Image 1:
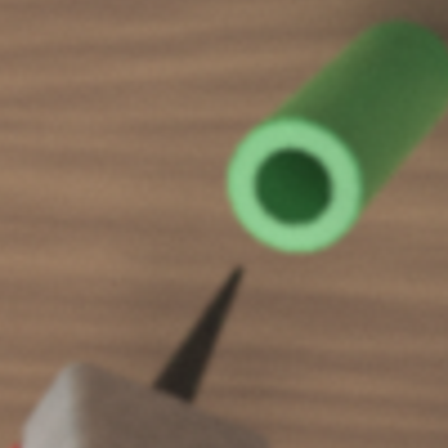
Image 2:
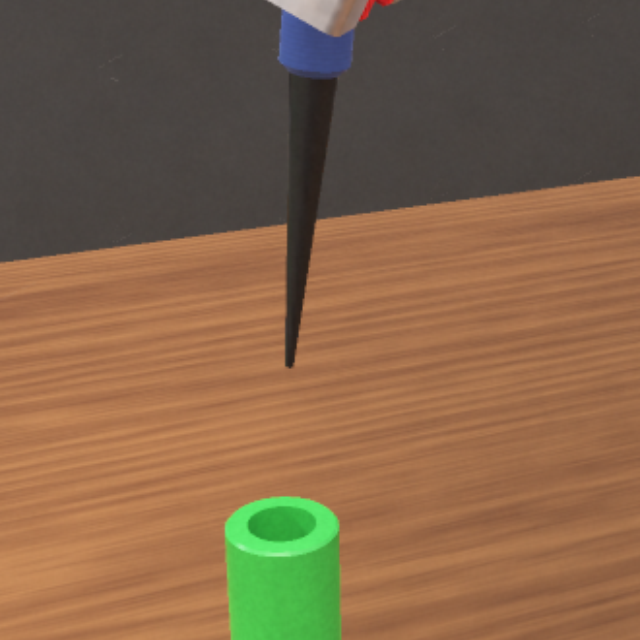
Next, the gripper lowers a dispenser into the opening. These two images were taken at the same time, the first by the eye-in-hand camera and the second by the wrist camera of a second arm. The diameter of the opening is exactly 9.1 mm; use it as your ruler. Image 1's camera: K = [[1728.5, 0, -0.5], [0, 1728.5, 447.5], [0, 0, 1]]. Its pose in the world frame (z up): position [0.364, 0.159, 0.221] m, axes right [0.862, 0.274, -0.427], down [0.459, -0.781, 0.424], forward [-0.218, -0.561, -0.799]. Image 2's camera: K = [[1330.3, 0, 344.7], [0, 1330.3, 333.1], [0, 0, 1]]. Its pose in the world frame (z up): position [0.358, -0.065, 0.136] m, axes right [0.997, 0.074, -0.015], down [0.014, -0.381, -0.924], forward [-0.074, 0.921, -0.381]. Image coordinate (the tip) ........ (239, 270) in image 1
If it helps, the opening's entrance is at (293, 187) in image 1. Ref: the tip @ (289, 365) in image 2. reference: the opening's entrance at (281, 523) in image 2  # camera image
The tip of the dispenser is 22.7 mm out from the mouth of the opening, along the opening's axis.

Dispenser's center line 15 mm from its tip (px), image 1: (200, 342)
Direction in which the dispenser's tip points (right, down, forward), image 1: [0.34, -0.52, 0.78]
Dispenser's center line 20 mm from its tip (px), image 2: (301, 215)
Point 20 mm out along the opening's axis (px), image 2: (276, 384)
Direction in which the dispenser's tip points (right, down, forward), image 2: [-0.09, 0.89, 0.44]
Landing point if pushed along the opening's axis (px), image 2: (294, 525)
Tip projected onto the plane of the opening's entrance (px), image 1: (305, 198)
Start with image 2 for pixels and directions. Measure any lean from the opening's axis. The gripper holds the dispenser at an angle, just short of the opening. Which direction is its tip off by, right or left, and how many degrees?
Left, 6 degrees
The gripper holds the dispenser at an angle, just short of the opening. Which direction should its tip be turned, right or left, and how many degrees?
Right, 6 degrees
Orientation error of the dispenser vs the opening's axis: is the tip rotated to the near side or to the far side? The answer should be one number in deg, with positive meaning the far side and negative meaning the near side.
+4
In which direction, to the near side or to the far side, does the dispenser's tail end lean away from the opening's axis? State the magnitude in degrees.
4 deg to the near side
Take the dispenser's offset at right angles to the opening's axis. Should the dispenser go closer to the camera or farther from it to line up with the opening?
Farther
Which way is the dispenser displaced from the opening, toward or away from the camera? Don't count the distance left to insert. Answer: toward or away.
toward
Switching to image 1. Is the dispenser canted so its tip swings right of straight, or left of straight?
Left
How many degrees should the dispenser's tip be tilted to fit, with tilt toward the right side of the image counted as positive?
5°
